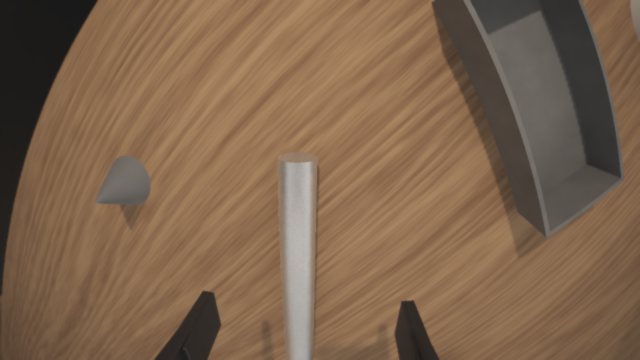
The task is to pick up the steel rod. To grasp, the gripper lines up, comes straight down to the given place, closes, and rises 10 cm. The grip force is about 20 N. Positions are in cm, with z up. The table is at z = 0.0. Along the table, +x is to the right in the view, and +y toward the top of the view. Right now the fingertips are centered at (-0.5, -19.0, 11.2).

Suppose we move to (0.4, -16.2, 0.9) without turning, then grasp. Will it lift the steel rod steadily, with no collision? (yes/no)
no
